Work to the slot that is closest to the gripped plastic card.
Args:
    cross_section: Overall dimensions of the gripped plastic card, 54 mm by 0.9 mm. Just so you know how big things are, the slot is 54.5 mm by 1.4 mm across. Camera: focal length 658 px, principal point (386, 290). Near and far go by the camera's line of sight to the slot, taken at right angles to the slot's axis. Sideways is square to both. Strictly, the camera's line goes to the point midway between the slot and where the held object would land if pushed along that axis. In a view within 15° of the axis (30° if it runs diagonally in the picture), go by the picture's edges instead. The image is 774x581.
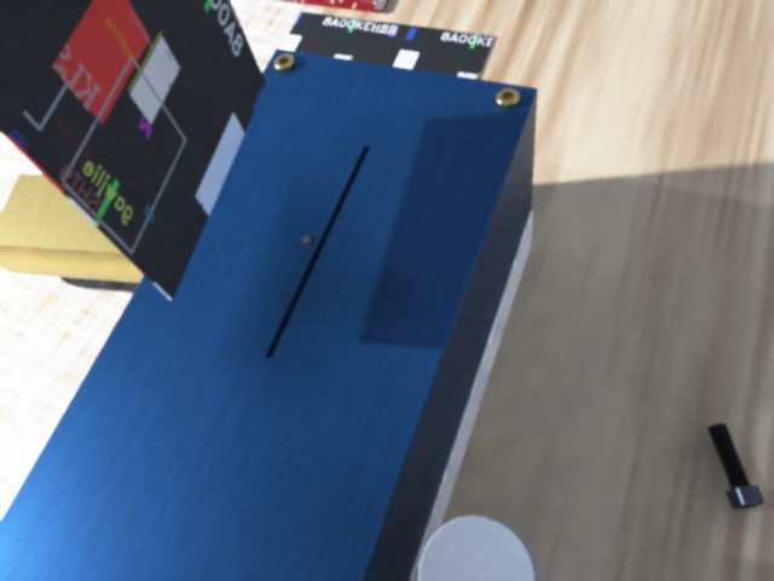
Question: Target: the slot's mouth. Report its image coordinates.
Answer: (321, 244)
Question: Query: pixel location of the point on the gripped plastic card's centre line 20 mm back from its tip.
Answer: (179, 114)
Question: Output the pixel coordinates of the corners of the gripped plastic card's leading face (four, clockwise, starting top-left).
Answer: (261, 88), (264, 88), (176, 294), (171, 293)
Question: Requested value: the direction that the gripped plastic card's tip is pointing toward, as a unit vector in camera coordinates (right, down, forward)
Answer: [0.16, 0.46, 0.88]
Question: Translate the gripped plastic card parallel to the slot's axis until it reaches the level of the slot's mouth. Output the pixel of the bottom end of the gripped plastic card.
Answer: (247, 223)
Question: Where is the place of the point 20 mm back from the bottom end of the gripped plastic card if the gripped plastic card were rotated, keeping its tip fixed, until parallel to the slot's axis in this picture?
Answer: (179, 114)
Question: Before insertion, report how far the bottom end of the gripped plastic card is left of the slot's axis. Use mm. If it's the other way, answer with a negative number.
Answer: 11.9
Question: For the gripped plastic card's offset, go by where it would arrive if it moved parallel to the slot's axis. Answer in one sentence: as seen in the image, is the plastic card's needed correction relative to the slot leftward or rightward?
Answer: Its needed correction is rightward.
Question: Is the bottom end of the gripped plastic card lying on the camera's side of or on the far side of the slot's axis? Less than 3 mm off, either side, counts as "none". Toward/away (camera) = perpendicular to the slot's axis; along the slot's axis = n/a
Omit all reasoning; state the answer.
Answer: Far side
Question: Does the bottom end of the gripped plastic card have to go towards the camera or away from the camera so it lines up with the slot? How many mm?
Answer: 14.5 mm towards
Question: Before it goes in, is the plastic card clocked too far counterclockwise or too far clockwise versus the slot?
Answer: counterclockwise
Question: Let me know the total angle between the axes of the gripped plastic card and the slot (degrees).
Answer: 0.4
